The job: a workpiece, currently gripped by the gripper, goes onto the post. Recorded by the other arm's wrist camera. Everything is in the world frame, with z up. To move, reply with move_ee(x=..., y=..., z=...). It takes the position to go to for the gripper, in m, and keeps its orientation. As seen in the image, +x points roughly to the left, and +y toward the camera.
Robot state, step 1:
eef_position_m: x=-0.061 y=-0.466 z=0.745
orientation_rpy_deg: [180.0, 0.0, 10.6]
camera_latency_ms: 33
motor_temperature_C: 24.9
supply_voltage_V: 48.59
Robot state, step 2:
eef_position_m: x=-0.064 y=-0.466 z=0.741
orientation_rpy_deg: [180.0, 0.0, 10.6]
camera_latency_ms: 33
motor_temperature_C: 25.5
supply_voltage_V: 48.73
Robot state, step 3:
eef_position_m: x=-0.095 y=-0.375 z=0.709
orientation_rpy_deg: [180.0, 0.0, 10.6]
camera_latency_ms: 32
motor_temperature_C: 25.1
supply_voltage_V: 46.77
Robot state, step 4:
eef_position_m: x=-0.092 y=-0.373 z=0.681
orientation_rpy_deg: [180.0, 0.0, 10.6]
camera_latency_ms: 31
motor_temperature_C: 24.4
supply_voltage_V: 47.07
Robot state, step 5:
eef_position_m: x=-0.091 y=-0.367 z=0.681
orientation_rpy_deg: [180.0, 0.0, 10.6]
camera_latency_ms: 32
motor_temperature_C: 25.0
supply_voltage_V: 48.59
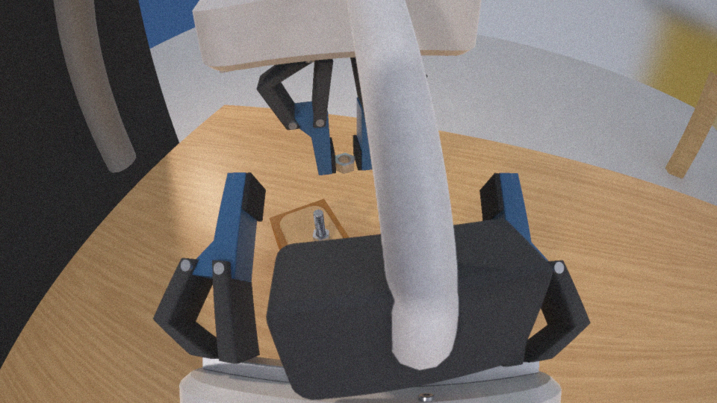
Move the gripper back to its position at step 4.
move_ee(x=-0.092, y=-0.373, z=0.681)
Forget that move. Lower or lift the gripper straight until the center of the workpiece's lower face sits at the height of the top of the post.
move_ee(x=-0.091, y=-0.367, z=0.637)
